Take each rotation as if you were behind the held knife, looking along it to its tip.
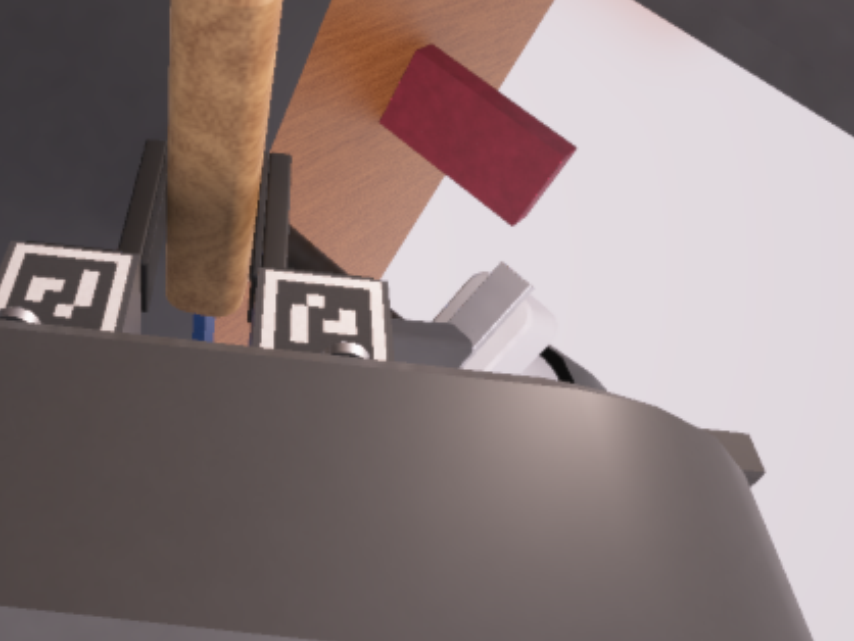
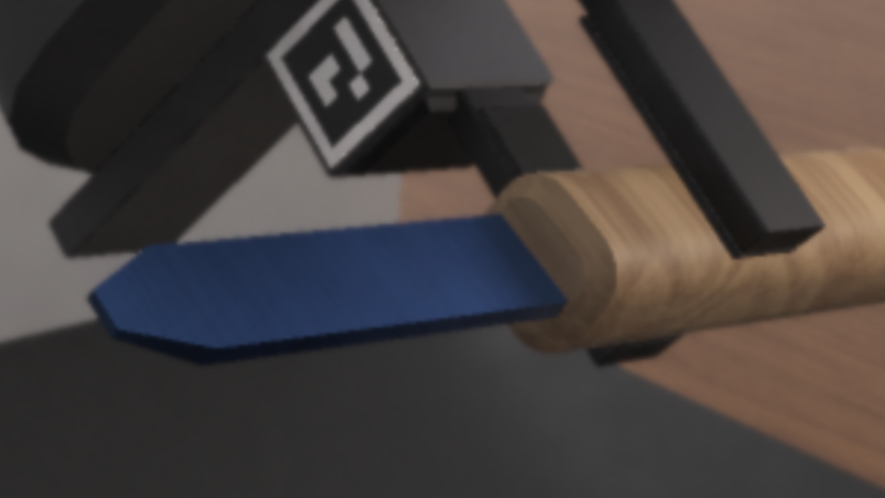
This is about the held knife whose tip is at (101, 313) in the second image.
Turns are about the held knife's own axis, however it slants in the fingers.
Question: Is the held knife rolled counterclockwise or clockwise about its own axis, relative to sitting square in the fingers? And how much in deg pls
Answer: clockwise, 8°
